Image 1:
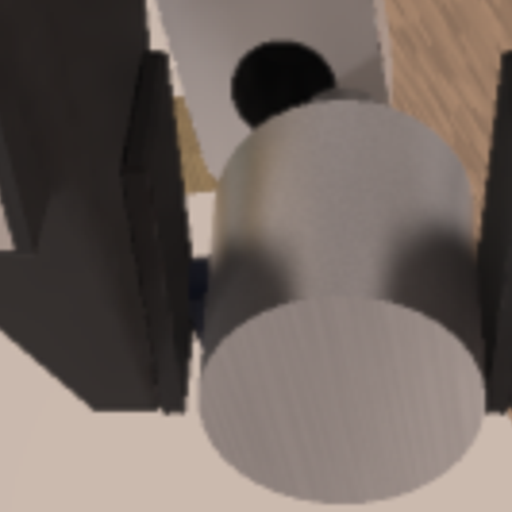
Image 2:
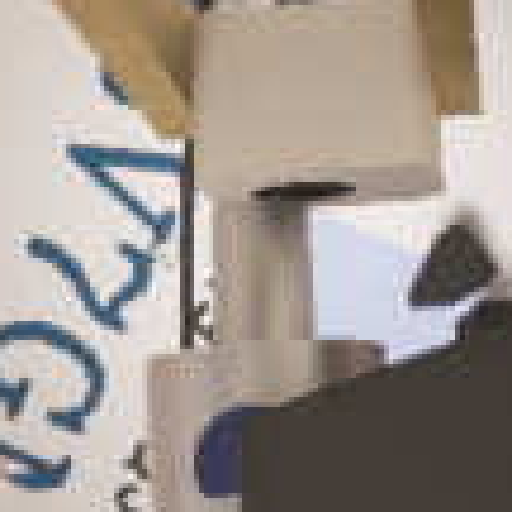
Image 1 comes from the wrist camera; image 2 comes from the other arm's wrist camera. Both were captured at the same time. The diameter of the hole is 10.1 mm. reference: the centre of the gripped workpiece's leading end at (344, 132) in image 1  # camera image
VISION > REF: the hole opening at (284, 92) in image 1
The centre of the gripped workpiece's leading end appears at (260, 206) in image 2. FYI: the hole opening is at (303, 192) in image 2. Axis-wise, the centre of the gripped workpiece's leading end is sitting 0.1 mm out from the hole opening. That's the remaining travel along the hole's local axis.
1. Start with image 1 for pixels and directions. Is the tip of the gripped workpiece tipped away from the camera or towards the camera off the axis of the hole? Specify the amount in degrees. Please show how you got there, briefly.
If it were straight, the gripped workpiece would be seen about 31° from end-on
It's seen about 31° from end-on
Its tail end leans 31 - 31 = 0°
=> 0 deg
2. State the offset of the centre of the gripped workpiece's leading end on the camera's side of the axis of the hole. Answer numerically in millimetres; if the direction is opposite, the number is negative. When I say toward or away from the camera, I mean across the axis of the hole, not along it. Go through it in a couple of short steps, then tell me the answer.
Image 1: tip at (344, 132), hole at (284, 92)
Image 2: tip at (260, 206), hole at (303, 192)
Let g be the gap along the axis, d the offset away from image 1's camera, and s the offset to the right in image 1
s ≈ 5.9 mm
In image 1 it looks 3.0 mm out along the axis: 0.49 g + 0.87 d - 0.05 s = 3.0
In image 2 it looks 1.1 mm out along the axis: 0.98 g - 0.02 d + 0.19 s = 1.1
Solving: g = 0.1 mm, d = 3.8 mm
=> -3.8
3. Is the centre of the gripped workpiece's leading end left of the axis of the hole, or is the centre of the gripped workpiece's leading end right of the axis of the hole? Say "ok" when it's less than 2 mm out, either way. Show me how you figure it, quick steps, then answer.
Tip at (344, 132), hole at (284, 92)
Gap along the axis ≈ 0.1 mm
Pushed straight in, it lands at (344, 131)
Its miss has a component of 62.3 px right
Scale that way ≈ 10.53 px/mm
Offset = 62.3 / 10.53 = 5.9 mm
=> right
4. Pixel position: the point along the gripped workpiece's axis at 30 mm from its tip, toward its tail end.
(342, 339)
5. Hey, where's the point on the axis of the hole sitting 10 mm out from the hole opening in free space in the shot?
(279, 152)
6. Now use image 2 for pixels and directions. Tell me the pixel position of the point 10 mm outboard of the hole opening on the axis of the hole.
(308, 296)
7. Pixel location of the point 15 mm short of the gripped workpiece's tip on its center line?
(266, 361)
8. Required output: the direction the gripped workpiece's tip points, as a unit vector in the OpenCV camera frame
[-0.09, -0.96, 0.27]
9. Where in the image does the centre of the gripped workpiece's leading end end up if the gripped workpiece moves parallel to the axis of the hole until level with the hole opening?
(260, 205)
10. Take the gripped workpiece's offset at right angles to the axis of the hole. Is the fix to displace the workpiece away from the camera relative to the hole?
No
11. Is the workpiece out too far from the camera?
Yes
